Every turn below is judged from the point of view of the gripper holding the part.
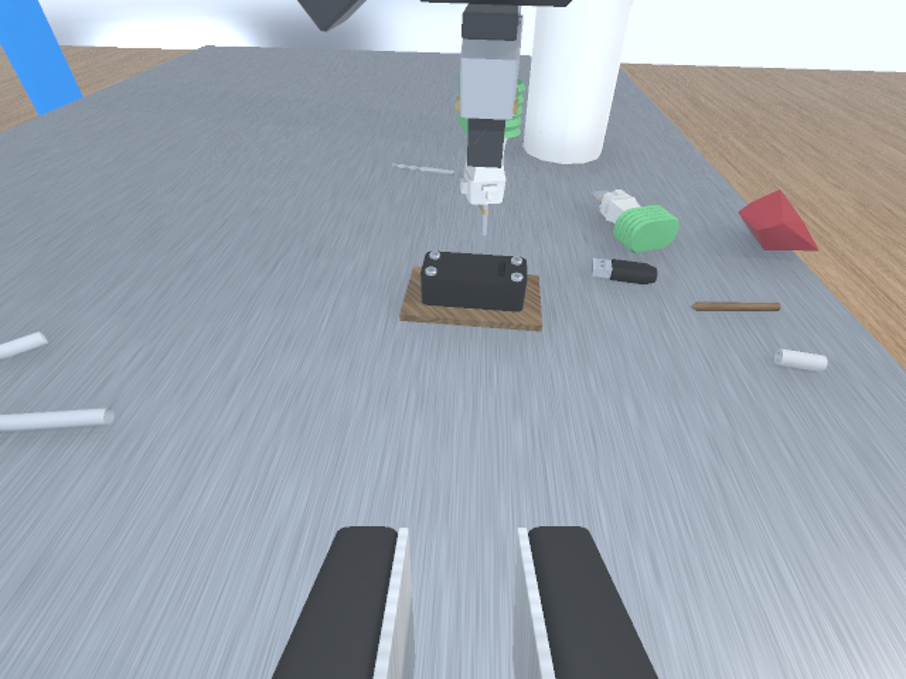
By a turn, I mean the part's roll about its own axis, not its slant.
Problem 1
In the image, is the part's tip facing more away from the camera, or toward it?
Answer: Away
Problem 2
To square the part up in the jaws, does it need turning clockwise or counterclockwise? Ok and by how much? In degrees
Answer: 16° clockwise
